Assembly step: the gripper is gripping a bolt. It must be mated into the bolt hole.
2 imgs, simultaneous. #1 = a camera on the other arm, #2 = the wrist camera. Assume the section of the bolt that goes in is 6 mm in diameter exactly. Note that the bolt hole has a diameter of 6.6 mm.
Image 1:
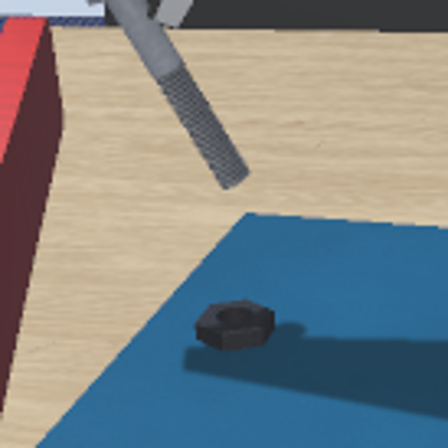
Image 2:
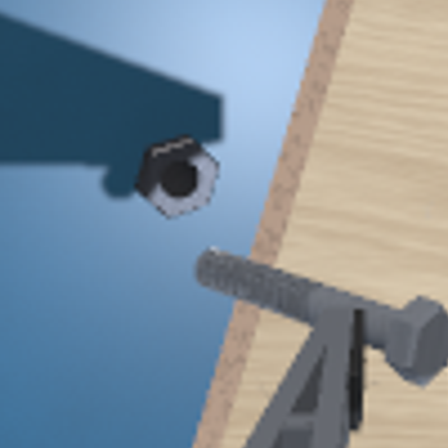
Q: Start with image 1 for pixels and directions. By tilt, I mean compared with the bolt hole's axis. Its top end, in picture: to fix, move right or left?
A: right

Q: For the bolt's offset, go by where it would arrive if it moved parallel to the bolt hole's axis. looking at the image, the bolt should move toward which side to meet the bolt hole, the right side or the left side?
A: the left side

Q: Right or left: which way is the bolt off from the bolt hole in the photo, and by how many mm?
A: Right, 1.4 mm

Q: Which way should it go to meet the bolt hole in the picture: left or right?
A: Left

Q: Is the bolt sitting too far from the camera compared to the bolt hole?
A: Yes
